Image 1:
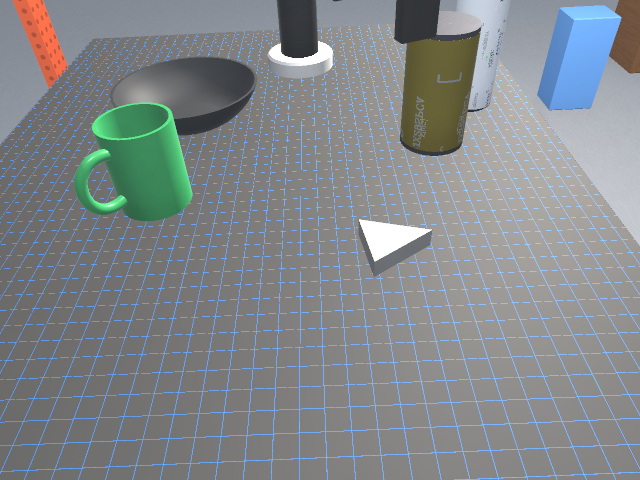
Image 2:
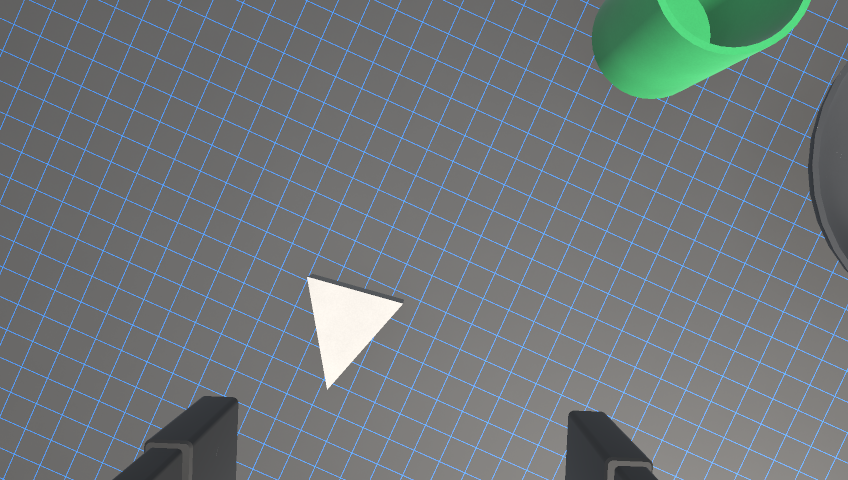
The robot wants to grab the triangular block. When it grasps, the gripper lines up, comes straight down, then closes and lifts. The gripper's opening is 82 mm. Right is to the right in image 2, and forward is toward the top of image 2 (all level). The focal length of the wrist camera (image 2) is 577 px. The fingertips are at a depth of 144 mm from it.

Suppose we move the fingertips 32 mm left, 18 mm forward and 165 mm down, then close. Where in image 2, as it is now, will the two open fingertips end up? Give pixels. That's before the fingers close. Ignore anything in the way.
(275, 292) and (428, 298)

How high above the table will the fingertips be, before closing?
10 mm

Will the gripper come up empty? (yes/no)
no
